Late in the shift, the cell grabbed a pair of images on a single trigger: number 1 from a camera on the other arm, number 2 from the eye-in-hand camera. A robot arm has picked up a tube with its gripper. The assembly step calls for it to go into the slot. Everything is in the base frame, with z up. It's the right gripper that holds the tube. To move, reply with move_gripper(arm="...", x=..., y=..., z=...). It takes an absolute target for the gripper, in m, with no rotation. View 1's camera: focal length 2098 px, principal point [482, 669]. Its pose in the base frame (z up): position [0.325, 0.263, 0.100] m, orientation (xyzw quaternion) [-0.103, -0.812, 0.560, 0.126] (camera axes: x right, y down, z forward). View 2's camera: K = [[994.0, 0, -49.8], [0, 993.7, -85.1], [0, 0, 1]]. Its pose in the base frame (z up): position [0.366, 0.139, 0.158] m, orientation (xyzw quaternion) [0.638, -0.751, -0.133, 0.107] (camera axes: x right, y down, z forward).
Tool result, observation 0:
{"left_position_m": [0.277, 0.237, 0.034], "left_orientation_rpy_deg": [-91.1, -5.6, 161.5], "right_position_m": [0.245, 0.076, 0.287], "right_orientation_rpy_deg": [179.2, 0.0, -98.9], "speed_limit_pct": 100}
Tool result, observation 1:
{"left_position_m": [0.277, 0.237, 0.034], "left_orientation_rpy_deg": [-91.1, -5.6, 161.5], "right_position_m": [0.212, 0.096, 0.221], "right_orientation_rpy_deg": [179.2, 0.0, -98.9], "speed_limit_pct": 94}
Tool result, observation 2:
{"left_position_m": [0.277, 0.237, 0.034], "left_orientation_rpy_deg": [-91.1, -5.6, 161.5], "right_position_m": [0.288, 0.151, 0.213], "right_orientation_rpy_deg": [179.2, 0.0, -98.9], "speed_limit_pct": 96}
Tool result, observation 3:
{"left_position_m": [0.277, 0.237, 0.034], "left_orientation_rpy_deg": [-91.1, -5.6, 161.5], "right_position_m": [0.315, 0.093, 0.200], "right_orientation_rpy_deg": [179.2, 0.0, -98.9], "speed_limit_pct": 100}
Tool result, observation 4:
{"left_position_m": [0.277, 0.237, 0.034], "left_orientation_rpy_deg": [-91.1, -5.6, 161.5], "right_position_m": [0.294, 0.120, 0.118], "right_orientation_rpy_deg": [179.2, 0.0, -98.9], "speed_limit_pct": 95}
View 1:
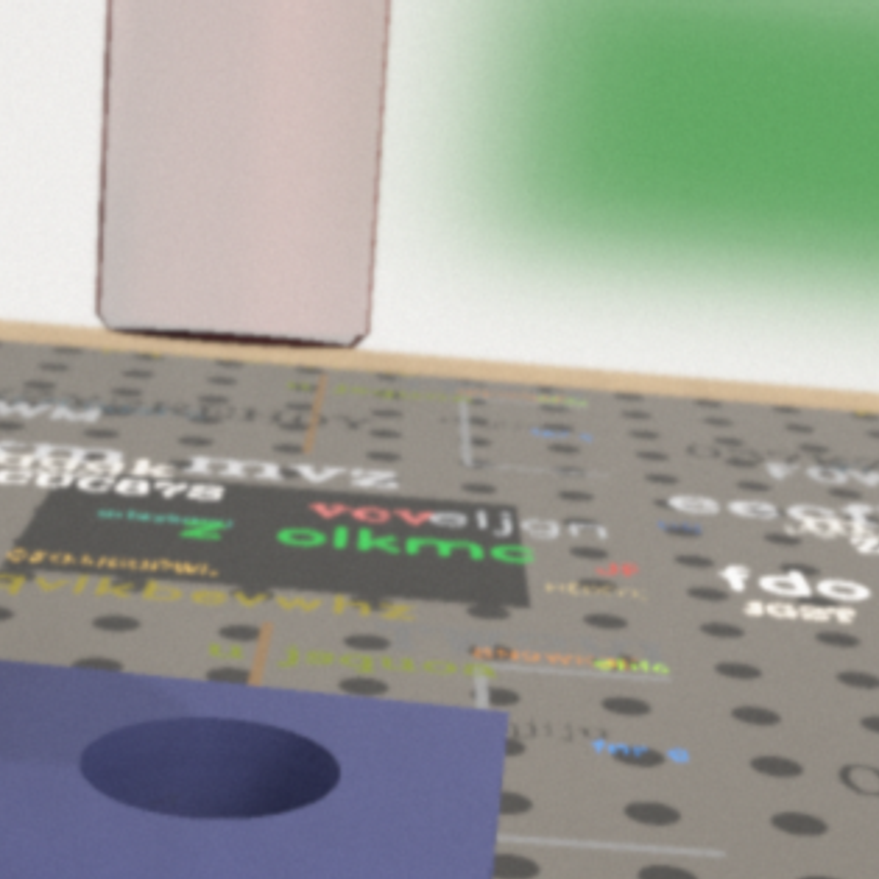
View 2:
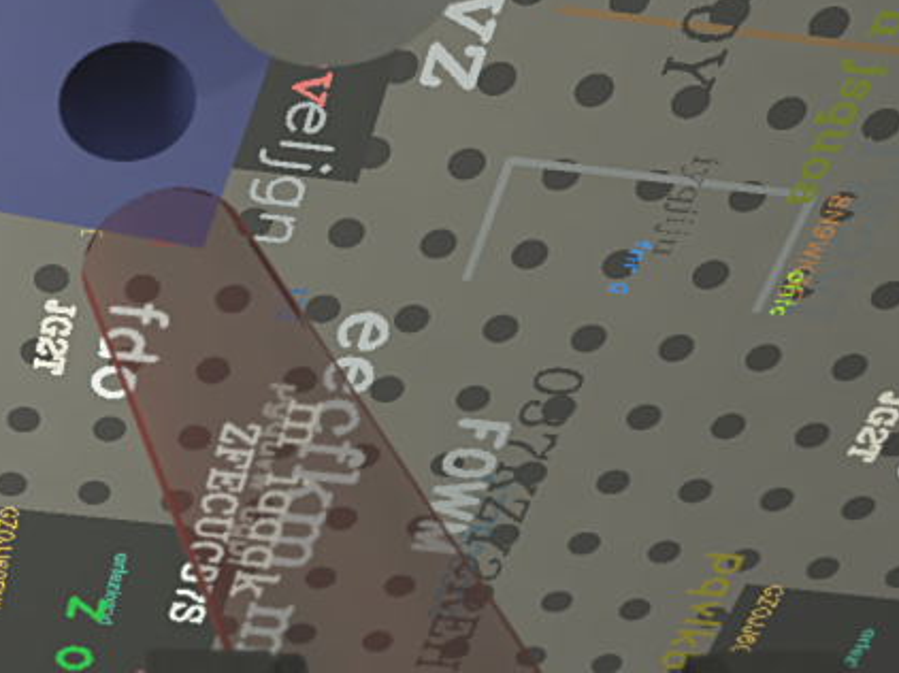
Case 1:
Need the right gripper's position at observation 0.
[0.245, 0.076, 0.287]

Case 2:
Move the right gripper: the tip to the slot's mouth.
move_gripper(arm="right", x=0.294, y=0.119, z=0.087)
